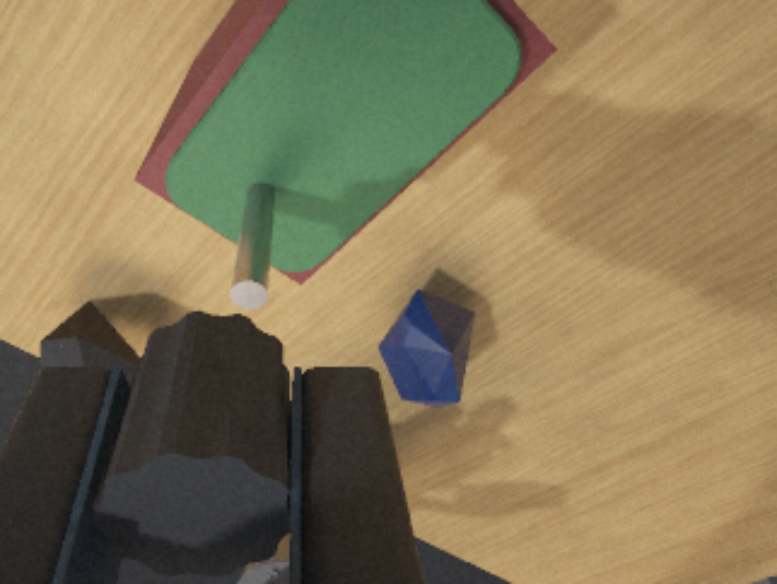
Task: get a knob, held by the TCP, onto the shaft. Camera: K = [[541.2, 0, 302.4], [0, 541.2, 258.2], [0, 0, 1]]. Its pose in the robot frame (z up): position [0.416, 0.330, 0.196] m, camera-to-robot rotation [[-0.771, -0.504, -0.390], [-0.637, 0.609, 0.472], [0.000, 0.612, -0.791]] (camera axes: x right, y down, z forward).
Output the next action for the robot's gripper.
Swing the knob's back end 8 degrees to the far side, pivoting on its leading end. Move the knob 3.6 mm right and 6.6 mm to the far side. Then guide it straight on.

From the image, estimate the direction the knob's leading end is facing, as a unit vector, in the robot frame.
[-0.04, 0.13, -0.99]

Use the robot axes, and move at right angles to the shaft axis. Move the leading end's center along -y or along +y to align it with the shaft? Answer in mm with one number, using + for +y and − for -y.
+4.0

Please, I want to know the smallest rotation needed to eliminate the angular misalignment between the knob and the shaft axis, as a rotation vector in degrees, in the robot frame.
[-8, -2, 0]
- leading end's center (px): [214, 371]
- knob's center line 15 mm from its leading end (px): [203, 462]
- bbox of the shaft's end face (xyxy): [230, 281, 267, 309]
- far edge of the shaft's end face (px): [246, 309]
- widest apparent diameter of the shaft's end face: 38 px
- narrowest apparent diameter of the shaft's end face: 28 px
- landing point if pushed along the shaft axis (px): [232, 264]
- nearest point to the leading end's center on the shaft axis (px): [236, 403]
